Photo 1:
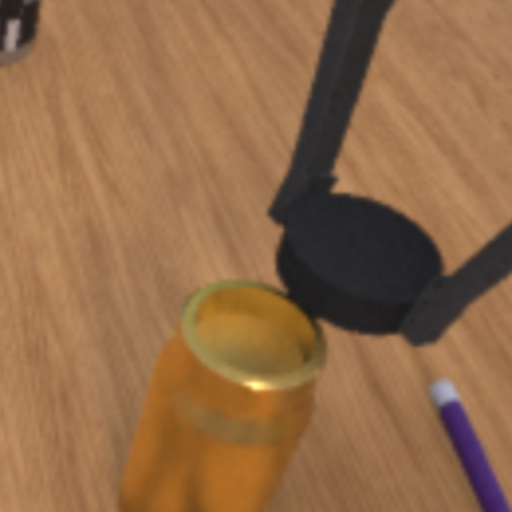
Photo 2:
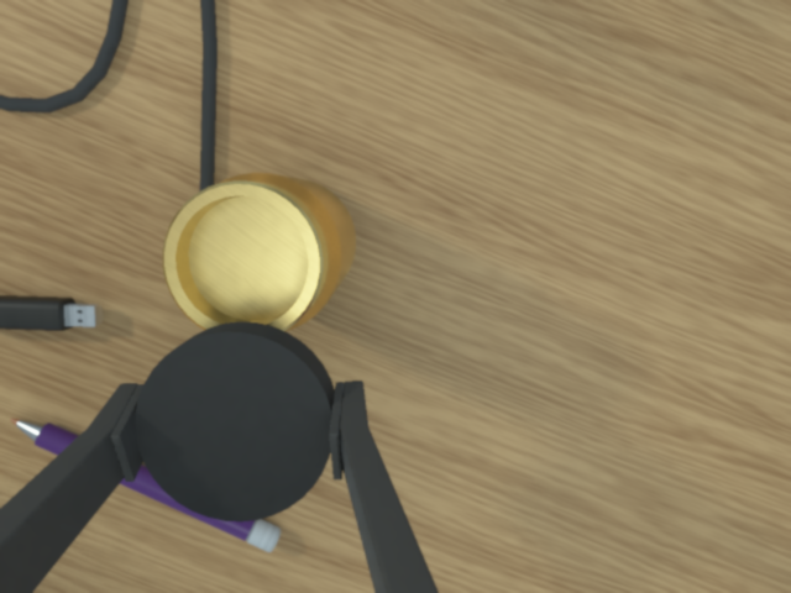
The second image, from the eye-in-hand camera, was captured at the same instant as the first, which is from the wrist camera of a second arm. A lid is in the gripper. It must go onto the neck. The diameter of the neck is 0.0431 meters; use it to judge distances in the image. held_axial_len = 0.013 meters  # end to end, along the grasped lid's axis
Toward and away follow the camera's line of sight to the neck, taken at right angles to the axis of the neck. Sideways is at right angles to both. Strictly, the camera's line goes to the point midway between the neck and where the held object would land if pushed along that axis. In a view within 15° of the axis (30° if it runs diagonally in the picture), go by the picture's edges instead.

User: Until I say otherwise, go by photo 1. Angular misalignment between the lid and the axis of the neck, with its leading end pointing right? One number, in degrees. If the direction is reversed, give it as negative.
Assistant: 0

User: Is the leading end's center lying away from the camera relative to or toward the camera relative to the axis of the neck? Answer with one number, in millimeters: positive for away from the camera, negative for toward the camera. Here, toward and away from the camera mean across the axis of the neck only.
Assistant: 34.1

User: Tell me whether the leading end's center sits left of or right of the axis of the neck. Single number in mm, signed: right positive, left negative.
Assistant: 20.6

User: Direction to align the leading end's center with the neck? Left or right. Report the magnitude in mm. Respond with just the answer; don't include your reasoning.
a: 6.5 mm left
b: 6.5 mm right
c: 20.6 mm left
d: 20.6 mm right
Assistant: c
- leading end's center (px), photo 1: (352, 278)
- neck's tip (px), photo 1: (256, 329)
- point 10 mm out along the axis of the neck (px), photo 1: (265, 303)
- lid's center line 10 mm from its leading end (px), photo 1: (362, 253)
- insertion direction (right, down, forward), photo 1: [-0.15, 0.75, 0.65]
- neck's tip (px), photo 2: (241, 262)
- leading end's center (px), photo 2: (246, 411)
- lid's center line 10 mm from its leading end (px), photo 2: (237, 424)
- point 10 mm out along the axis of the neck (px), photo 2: (232, 266)
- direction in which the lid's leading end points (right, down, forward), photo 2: [0.01, -0.15, 0.99]
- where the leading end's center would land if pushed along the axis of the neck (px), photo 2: (249, 407)
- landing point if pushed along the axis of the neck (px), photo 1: (348, 286)
